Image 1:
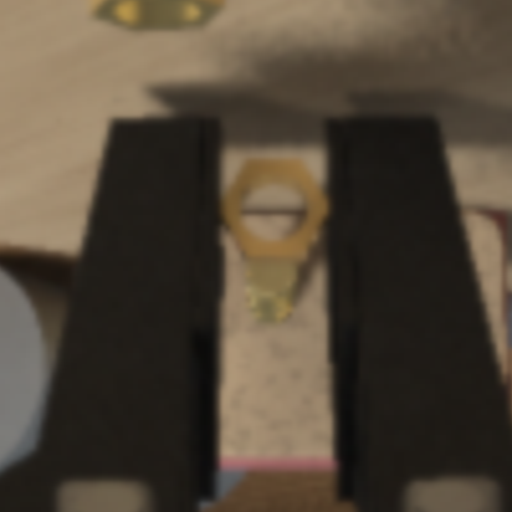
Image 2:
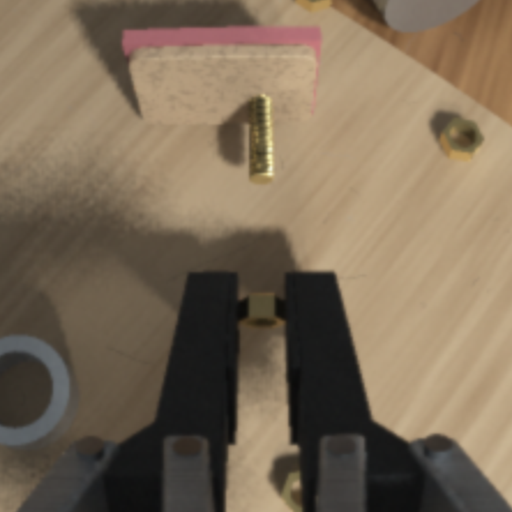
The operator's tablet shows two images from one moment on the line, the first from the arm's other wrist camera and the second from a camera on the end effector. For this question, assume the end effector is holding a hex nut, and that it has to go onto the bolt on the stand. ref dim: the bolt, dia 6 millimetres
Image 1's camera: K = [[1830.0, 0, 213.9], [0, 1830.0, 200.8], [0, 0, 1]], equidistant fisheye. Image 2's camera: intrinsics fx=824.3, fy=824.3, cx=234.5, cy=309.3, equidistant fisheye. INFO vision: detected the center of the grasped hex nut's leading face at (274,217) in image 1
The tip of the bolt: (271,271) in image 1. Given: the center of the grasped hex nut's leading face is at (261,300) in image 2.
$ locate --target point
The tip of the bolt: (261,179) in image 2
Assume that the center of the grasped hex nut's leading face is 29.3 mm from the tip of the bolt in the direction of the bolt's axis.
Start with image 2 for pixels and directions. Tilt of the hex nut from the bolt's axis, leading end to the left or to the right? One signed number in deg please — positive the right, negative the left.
0
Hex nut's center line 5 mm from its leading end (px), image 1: (274,206)
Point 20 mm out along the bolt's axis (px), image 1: (271,236)
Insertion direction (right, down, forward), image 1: [0.03, 0.22, 0.97]
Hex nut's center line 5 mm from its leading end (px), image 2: (262,322)
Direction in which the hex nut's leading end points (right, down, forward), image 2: [0.00, -0.96, 0.28]
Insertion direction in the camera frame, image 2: [0.00, -0.96, 0.28]
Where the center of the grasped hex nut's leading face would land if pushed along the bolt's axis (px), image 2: (260,179)
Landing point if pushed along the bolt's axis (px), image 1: (273,271)
